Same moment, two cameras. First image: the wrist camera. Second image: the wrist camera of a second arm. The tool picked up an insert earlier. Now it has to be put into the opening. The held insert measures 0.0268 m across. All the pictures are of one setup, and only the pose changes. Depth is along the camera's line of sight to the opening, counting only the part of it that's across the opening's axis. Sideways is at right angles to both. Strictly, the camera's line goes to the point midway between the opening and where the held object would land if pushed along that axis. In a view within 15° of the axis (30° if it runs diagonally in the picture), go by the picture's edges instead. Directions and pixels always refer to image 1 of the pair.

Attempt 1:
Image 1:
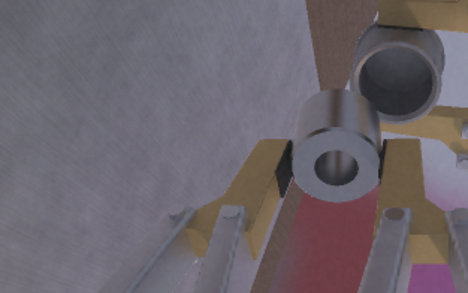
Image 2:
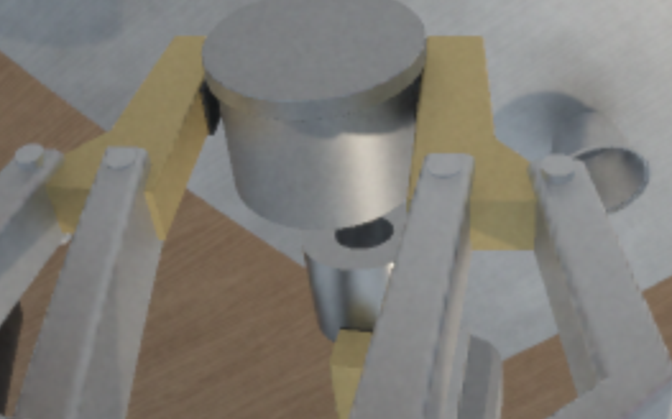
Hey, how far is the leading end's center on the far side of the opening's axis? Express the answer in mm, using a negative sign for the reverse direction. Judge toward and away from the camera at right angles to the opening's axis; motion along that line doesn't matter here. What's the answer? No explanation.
5

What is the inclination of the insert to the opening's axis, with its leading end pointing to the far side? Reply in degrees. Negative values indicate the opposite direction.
-2
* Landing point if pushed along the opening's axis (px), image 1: (350, 86)

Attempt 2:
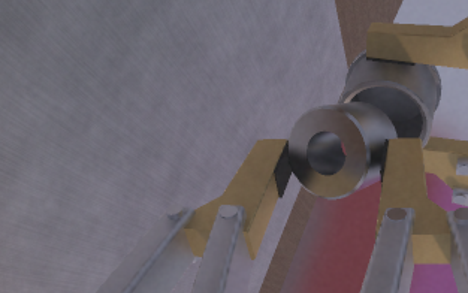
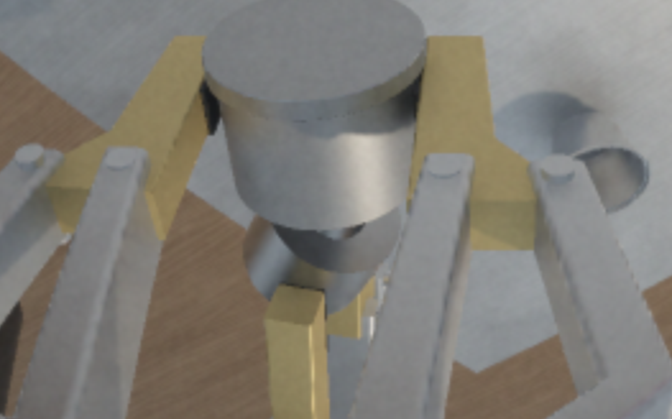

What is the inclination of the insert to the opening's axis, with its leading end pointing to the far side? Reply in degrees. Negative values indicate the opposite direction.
23
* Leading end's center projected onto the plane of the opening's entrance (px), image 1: (366, 119)

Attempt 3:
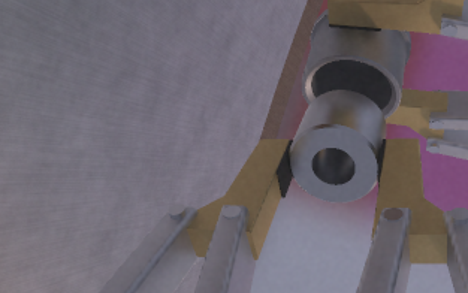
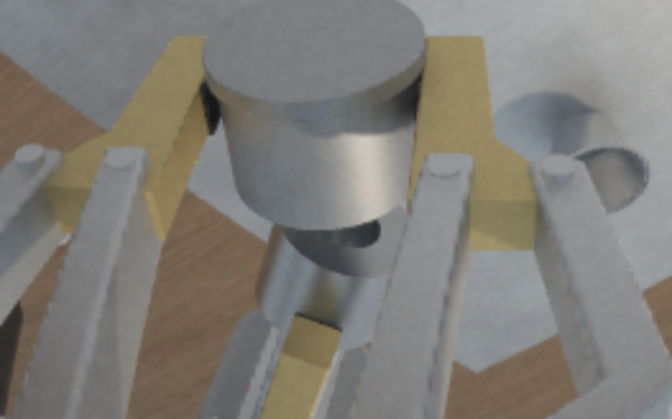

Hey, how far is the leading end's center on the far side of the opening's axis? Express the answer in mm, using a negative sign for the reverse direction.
2

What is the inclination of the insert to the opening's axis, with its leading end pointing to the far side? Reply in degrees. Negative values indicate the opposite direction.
20
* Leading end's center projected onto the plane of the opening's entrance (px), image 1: (350, 98)

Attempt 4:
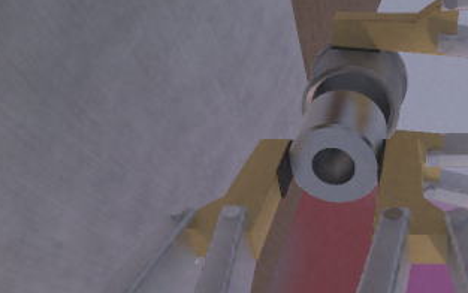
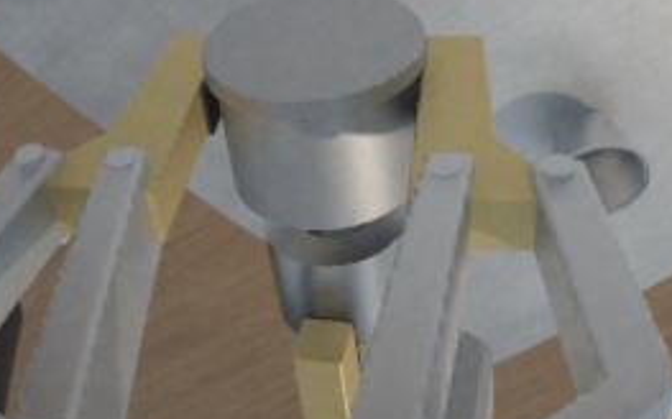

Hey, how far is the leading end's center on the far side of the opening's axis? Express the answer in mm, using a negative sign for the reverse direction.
0

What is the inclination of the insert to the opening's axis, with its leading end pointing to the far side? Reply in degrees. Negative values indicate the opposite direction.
0
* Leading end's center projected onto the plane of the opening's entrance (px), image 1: (349, 111)

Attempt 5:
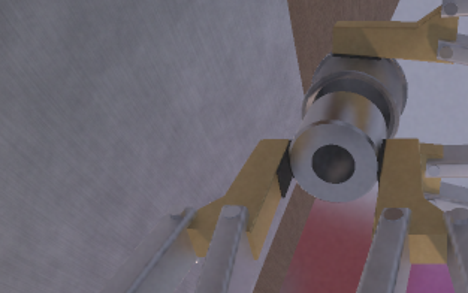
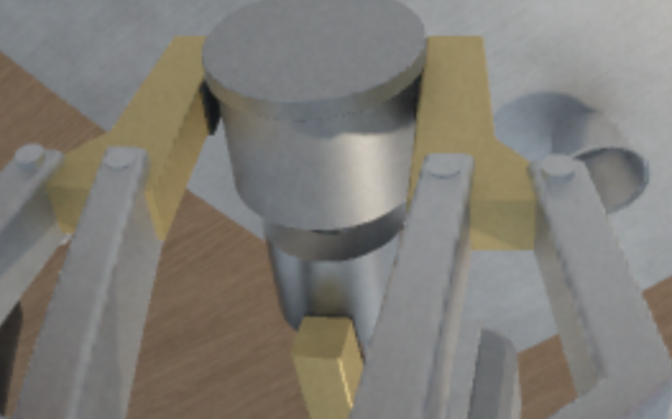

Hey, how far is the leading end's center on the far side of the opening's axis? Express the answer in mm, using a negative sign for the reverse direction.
0

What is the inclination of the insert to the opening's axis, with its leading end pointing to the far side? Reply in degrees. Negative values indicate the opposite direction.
0
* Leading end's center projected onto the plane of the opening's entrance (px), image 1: (349, 117)

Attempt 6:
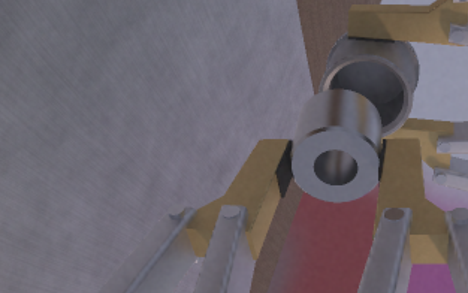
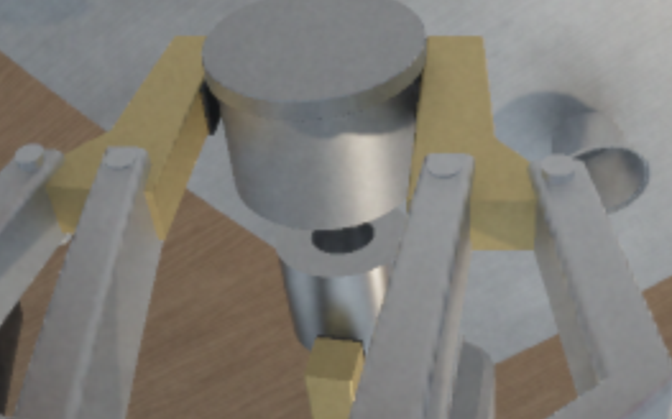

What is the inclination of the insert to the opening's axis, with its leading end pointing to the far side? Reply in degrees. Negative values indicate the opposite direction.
-1
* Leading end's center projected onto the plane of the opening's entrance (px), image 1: (348, 97)
